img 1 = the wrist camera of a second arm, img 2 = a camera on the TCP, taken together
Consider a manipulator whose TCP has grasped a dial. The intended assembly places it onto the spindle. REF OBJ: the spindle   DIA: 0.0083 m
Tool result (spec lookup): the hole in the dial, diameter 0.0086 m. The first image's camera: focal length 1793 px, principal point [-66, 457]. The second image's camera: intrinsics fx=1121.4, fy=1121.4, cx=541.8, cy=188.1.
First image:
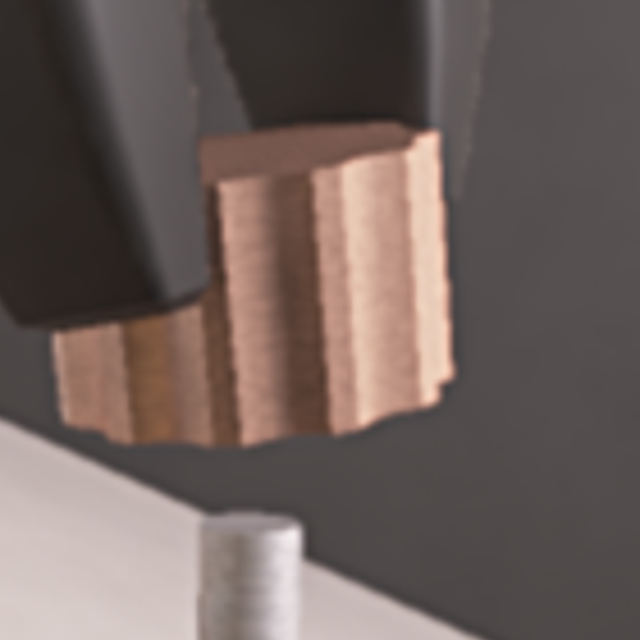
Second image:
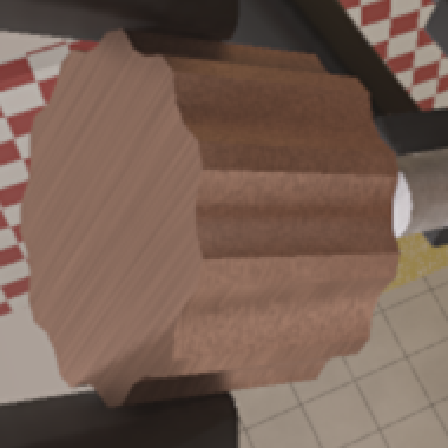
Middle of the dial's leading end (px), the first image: [251, 391]
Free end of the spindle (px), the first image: [248, 524]
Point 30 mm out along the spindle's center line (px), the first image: [254, 157]
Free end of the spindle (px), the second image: [384, 199]
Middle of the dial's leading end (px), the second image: [294, 216]
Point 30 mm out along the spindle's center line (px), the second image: [109, 254]
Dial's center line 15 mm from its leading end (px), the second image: [150, 216]
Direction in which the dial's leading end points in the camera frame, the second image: [0.66, 0.02, 0.75]
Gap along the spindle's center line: 11 mm
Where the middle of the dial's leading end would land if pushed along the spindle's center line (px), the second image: [383, 199]
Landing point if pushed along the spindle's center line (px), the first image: [249, 524]
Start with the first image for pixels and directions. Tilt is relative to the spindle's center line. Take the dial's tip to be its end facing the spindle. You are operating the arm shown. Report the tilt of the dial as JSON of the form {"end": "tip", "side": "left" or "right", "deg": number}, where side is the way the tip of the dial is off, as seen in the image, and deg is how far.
{"end": "tip", "side": "right", "deg": 6}
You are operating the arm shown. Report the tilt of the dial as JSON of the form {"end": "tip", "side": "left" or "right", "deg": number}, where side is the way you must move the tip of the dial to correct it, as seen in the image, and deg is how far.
{"end": "tip", "side": "left", "deg": 6}
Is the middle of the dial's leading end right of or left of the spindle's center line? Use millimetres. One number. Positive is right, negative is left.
0
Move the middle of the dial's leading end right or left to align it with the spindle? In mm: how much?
0 mm
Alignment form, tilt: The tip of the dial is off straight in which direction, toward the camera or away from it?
The tip is off straight by 8° away from the camera.
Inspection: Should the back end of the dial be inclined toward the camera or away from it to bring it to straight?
The back end should be inclined 8° away from the camera.
